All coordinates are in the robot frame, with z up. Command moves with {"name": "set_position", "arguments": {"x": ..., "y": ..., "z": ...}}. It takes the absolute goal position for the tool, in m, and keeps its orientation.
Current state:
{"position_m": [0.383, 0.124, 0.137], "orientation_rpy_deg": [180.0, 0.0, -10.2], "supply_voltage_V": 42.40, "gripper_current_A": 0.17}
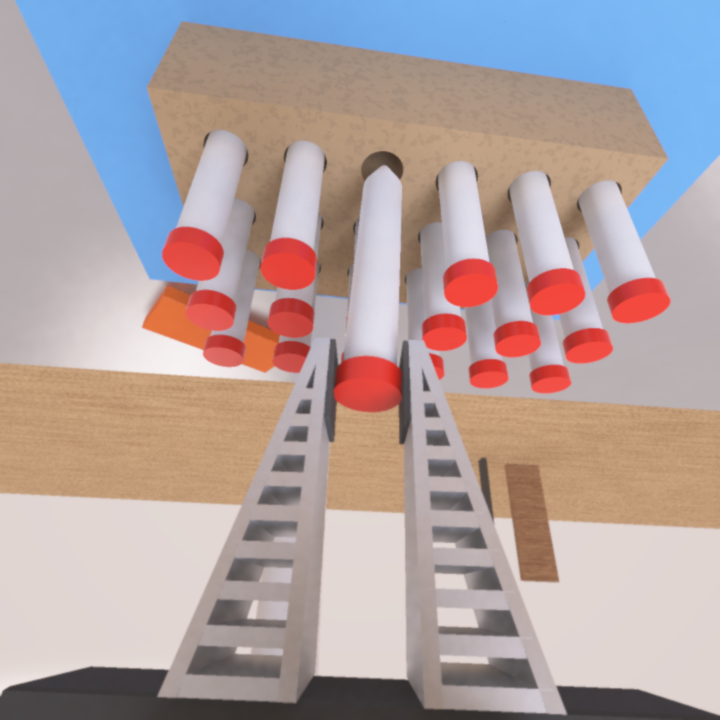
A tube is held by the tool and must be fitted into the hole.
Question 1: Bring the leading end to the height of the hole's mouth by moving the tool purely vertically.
{"name": "set_position", "arguments": {"x": 0.383, "y": 0.124, "z": 0.137}}
